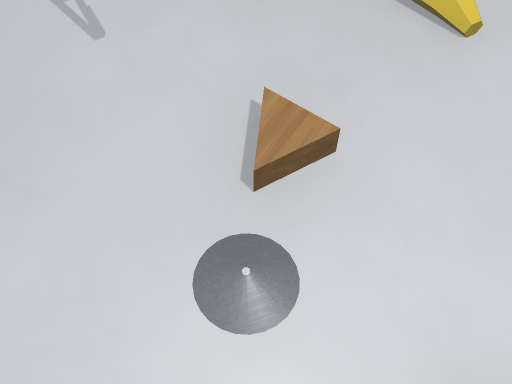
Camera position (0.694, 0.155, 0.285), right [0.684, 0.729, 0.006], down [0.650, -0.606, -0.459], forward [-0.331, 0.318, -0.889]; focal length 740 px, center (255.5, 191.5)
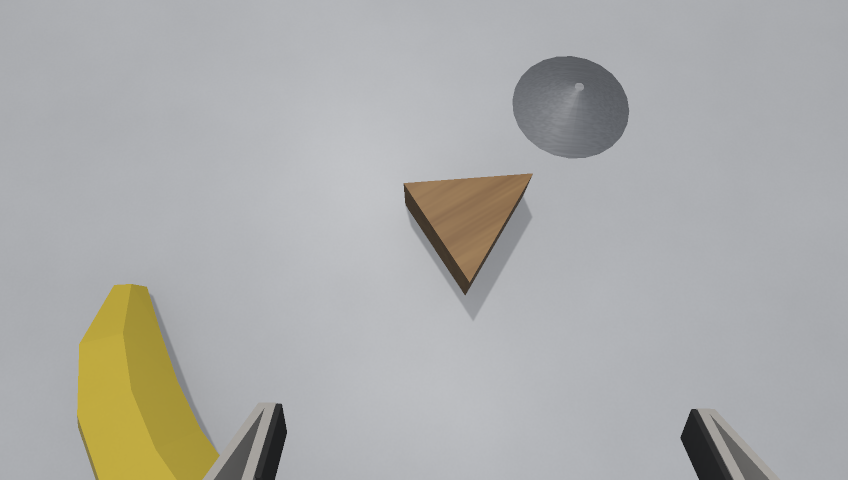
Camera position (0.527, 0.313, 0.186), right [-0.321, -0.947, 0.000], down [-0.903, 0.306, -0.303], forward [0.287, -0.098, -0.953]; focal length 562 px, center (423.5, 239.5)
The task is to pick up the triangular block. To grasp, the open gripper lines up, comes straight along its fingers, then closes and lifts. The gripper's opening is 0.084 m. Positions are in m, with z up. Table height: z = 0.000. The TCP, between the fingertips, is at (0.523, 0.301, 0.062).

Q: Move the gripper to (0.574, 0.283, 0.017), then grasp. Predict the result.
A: It slips out of the fingers as they lift.
